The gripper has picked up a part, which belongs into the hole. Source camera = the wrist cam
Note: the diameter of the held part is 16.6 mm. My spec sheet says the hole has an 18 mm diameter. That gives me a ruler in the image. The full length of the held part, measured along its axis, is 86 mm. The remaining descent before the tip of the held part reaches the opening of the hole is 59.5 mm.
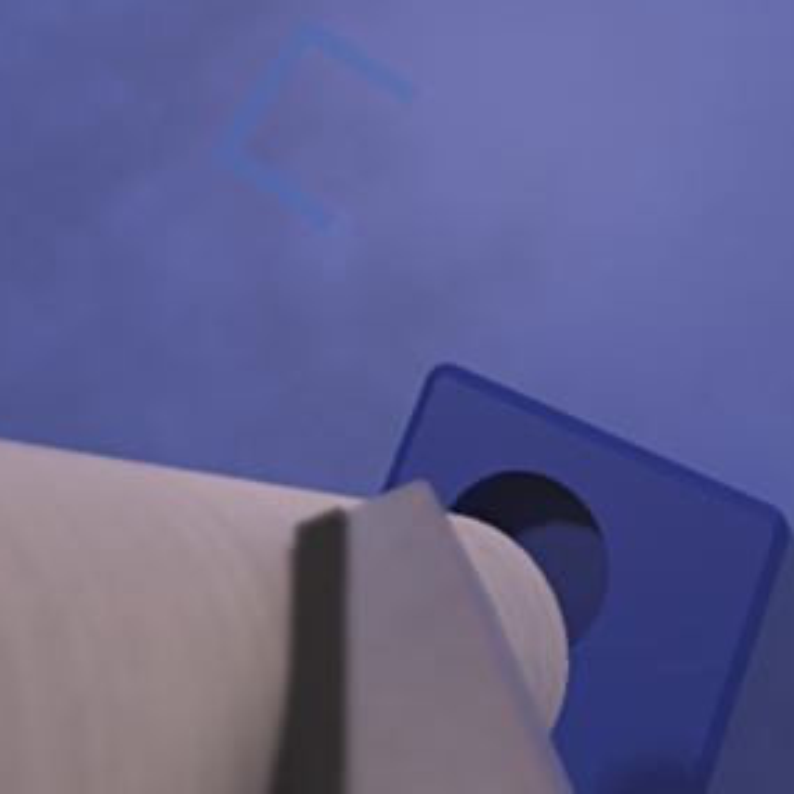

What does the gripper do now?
Tilt the part's rear end 2.1° down in the image, pivoting on its tip. Shift the part 3.8 mm left and 3.2 mm up in the image. Then push it straight in.
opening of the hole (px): (520,562)
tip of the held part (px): (440,649)
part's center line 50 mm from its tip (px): (127,717)
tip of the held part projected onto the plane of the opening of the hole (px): (559,597)
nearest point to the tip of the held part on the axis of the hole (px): (382,594)
